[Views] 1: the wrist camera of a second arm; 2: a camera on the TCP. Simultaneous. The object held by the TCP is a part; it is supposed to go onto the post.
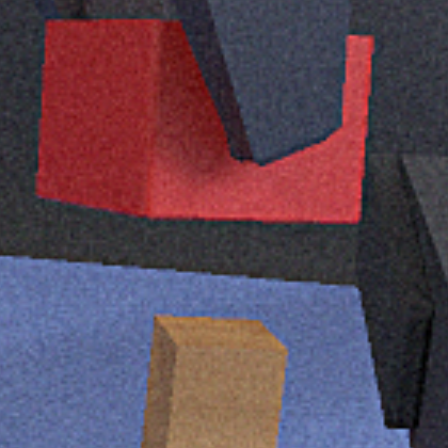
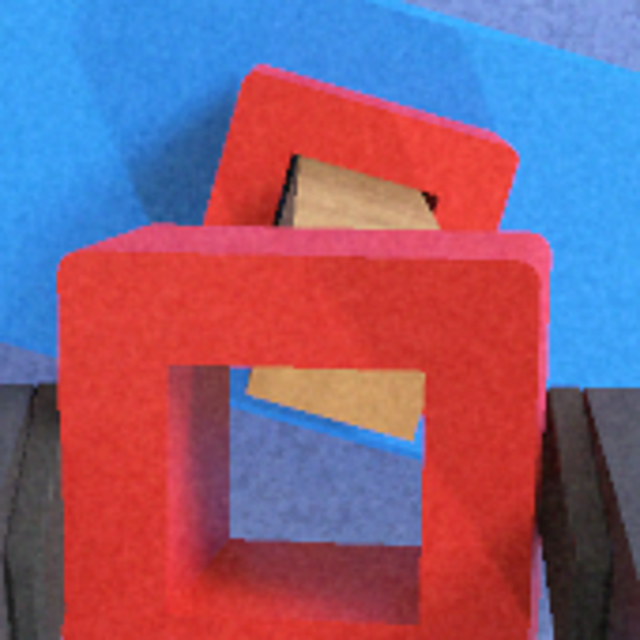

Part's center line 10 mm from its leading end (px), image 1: (200, 107)
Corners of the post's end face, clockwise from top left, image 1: (154, 315), (259, 319), (287, 350), (177, 345)

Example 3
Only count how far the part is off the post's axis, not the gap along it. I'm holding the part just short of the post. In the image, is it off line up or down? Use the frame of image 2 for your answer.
down

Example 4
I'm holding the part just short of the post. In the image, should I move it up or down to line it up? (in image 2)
up

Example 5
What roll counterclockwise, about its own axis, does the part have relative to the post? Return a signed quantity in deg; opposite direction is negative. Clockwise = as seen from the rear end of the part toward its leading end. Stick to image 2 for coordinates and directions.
16

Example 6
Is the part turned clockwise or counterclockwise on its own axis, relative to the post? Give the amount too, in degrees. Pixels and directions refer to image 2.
Counterclockwise, 16 deg
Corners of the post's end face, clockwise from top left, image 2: (293, 226), (463, 275), (412, 441), (245, 394)
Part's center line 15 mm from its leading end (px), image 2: (301, 485)

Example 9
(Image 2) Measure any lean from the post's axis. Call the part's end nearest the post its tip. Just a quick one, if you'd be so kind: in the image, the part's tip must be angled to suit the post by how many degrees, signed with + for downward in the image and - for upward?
-2°
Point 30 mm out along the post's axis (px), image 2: (364, 434)
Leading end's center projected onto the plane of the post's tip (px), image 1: (180, 330)
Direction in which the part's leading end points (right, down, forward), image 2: [0.13, -0.21, 0.97]

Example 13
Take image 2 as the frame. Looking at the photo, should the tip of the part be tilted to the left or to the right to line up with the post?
To the left.

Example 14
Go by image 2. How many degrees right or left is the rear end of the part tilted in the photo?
8° left.
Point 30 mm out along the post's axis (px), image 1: (252, 30)
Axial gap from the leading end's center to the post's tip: 1.2 cm
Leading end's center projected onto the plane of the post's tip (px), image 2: (336, 395)
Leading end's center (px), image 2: (337, 435)
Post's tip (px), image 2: (353, 335)
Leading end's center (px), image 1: (193, 210)
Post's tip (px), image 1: (219, 332)

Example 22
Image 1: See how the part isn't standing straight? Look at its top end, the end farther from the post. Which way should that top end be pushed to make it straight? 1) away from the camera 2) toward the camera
2

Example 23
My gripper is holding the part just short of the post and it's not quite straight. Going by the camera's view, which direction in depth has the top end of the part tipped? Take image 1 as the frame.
Away from the camera
